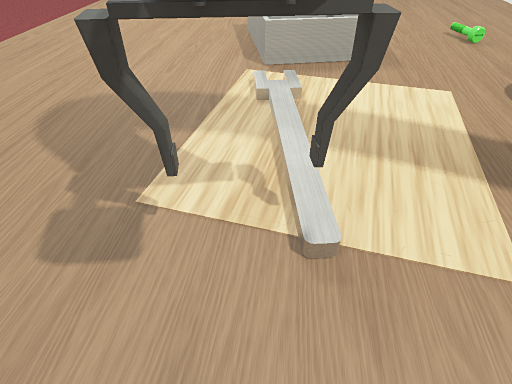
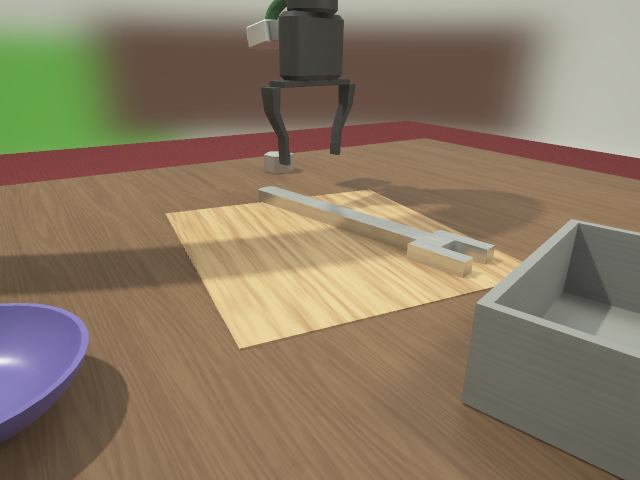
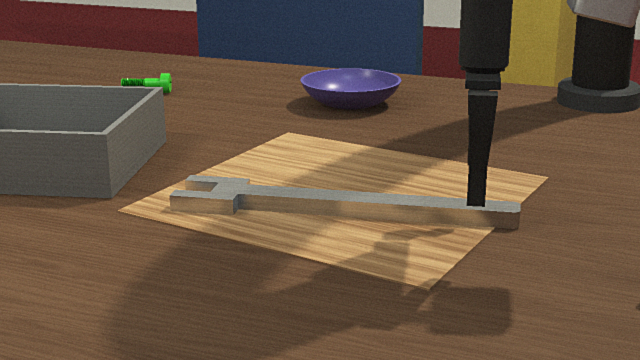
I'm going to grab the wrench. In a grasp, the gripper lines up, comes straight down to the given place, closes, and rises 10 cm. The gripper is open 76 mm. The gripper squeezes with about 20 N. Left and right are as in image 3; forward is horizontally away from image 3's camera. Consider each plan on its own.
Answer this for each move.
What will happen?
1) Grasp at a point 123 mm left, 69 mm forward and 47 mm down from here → A finger hits the table on the way in.
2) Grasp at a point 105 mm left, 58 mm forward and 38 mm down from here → It's held firmly, and lifts cleanly.
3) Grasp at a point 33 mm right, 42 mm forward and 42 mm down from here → It swings in the fingers, since they grip too far from its center of mass.
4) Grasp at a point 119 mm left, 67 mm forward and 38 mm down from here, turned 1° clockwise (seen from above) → It's held firmly, and lifts cleanly.
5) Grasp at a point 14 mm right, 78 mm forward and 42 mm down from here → A finger hits the wrench on the way in.
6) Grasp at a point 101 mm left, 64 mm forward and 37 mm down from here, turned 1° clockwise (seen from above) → It's held firmly, and lifts cleanly.
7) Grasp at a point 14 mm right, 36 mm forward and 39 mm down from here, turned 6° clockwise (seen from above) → It swings in the fingers, since they grip too far from its center of mass.
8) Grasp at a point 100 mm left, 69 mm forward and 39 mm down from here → It's held firmly, and lifts cleanly.
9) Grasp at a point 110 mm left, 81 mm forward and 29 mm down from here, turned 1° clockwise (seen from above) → The fingers miss it, and close on air.
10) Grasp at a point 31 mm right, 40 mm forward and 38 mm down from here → It swings in the fingers, since they grip too far from its center of mass.
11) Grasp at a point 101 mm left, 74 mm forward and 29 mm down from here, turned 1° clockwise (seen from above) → The fingers miss it, and close on air.
